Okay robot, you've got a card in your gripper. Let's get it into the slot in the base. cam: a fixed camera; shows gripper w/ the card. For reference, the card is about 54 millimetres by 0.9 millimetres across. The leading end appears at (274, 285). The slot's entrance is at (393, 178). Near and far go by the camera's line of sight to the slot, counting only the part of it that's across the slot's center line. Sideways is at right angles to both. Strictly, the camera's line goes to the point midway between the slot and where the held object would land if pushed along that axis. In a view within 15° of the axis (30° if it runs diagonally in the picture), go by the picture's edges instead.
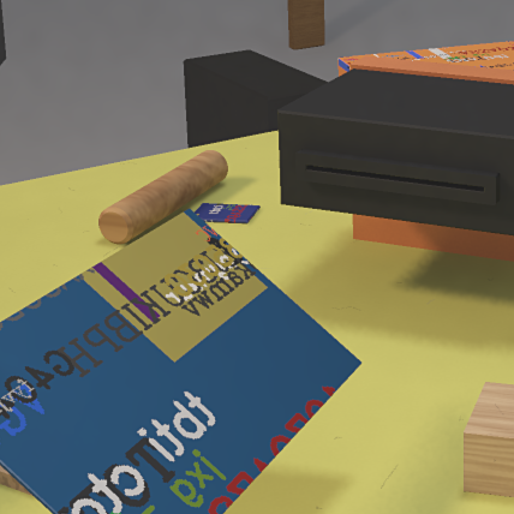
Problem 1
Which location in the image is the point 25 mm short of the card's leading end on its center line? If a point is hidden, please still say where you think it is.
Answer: (218, 331)
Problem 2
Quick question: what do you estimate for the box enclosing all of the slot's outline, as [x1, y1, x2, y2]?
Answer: [309, 165, 480, 191]
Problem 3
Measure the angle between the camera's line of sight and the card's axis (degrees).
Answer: 36 deg
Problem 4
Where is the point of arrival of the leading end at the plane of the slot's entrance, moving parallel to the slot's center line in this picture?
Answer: (393, 188)
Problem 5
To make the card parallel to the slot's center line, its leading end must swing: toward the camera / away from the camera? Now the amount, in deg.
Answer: Toward, 1 deg
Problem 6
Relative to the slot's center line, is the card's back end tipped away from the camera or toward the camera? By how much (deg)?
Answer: Toward, 1 deg
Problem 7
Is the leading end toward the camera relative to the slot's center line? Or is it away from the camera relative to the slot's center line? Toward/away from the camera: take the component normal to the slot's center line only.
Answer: Away
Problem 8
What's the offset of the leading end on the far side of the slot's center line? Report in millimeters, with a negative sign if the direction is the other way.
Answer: +2
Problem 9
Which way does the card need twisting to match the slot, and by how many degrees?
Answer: Counterclockwise, 37°
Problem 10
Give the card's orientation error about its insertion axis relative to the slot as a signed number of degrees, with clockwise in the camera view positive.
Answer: 37°
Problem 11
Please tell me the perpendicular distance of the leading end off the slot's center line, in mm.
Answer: 3 mm
